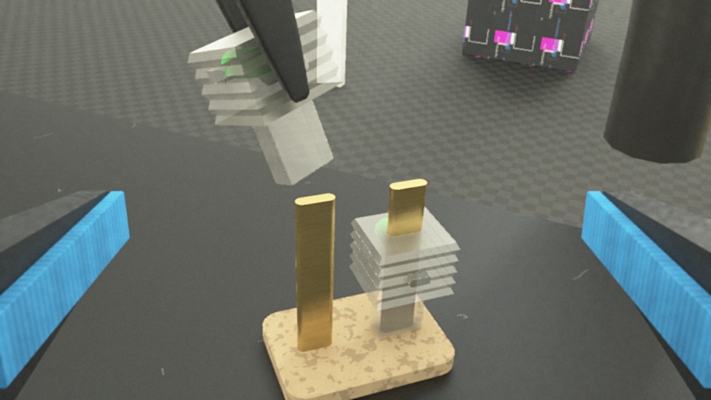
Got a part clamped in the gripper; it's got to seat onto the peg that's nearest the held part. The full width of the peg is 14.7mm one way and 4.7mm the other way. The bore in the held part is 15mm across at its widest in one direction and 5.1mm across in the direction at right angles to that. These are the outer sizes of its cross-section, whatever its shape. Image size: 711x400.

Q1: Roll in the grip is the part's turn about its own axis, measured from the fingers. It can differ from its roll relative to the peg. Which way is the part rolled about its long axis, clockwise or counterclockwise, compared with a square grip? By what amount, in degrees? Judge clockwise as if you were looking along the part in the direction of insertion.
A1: counterclockwise, 23°
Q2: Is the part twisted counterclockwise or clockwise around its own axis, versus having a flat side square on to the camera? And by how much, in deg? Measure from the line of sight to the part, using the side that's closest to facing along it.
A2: counterclockwise, 32°
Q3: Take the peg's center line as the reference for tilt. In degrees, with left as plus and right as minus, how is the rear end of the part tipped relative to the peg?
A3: +20°
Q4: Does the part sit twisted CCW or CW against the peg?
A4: It sits twisted 23° CCW.
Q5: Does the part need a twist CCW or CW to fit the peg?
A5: It needs a 23° twist CW.
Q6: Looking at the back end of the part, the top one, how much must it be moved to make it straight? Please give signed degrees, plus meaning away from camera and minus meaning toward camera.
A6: -8°
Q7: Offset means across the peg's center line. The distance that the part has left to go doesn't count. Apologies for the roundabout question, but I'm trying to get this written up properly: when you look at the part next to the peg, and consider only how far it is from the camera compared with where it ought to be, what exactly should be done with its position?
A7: Move it farther from the camera
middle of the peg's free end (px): (315, 199)
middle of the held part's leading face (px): (305, 171)
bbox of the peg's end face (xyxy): [295, 193, 335, 204]
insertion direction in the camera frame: [-0.03, 0.86, 0.51]
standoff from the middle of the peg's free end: 13 mm
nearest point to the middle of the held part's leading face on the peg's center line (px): (315, 165)
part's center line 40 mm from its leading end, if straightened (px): (304, 56)
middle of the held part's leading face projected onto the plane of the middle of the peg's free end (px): (305, 205)
